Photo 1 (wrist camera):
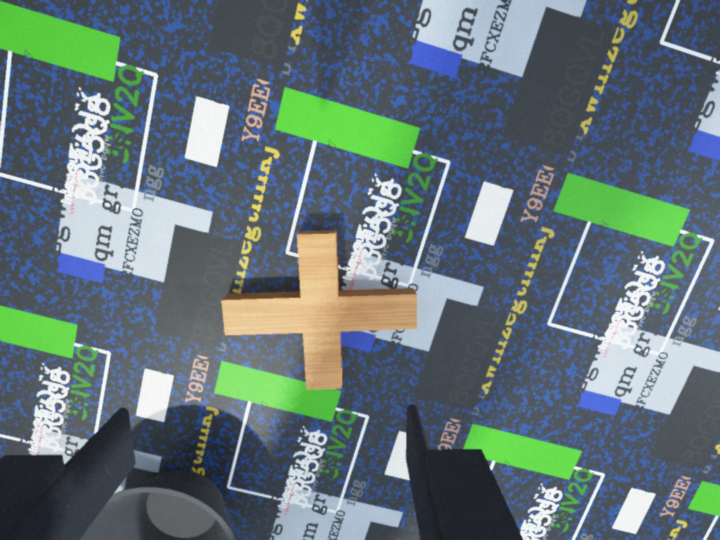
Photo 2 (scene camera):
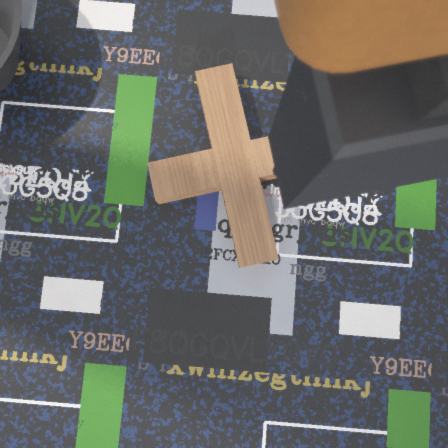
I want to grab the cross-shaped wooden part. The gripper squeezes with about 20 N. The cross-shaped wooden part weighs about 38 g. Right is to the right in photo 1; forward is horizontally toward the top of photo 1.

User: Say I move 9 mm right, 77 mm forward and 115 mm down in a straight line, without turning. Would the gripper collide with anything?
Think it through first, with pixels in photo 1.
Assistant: Path of the gripper's tip: (269, 435) to (321, 173)
Height above the table: 150 mm to 35 mm
Nothing is in the way.
Answer: No
